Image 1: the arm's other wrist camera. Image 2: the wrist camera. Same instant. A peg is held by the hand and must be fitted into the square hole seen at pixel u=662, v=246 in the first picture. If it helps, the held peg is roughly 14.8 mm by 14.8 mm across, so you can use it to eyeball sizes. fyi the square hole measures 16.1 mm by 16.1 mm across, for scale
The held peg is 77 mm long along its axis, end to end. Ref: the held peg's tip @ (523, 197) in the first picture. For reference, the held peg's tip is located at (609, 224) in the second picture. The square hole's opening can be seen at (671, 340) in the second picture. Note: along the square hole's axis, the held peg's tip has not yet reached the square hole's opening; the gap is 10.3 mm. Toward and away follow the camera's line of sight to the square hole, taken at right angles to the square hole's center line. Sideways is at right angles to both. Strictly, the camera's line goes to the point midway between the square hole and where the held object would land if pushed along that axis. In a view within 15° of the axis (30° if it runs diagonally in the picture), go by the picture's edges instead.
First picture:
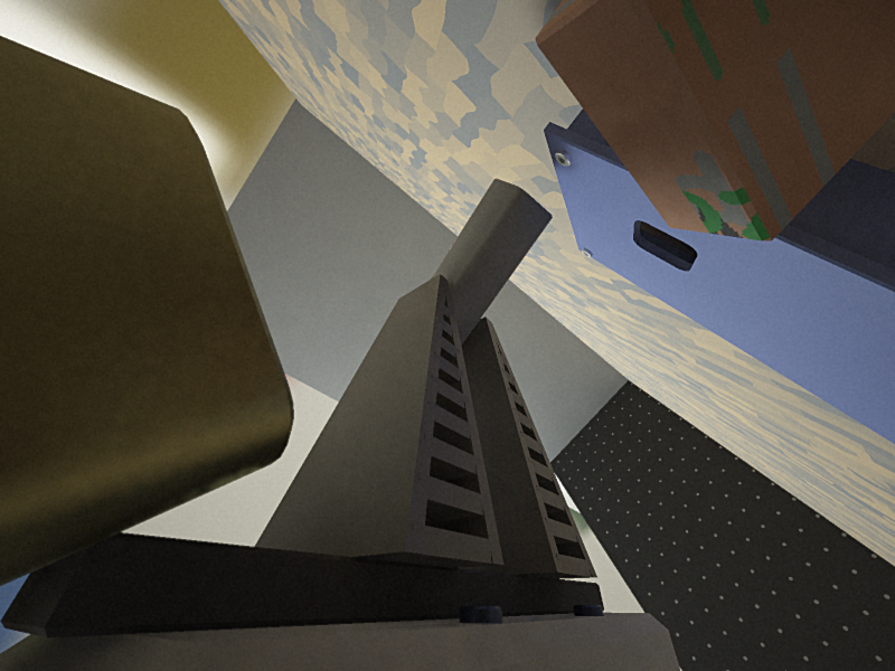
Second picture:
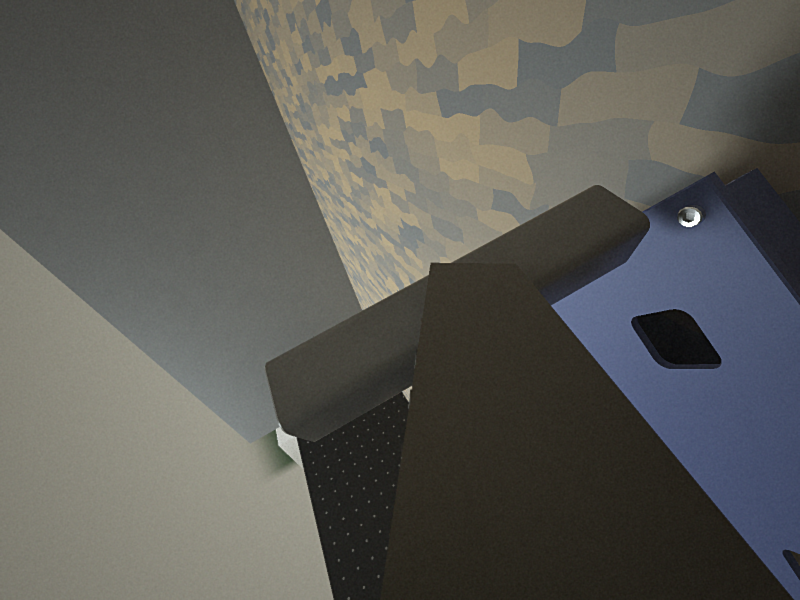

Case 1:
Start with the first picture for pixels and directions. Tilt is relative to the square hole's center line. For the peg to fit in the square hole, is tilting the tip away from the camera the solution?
Yes

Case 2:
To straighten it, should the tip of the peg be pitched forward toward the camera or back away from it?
The tip should be pitched back away from the camera.

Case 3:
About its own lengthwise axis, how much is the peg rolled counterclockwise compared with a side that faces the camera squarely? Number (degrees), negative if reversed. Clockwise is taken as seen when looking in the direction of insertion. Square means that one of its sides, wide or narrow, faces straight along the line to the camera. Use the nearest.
-35

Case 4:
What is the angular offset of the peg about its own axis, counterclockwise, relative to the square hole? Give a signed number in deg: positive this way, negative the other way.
25

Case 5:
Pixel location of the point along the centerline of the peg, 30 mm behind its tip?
(460, 290)

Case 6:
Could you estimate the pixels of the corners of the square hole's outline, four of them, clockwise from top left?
(634, 216), (700, 250), (688, 274), (632, 243)

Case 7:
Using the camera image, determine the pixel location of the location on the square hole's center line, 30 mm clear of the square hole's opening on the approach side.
(580, 339)

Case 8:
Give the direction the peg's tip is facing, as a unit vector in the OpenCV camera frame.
[0.55, -0.79, -0.28]

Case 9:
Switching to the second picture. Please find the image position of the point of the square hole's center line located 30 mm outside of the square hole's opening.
(584, 402)

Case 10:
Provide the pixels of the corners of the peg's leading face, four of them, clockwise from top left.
(594, 179), (657, 219), (623, 267), (573, 228)

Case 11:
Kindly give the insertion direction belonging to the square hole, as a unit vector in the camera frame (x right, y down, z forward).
[0.87, -0.45, 0.22]

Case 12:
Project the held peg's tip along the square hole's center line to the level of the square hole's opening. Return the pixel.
(641, 207)

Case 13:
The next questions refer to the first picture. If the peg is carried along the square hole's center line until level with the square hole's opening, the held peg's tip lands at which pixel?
(549, 163)
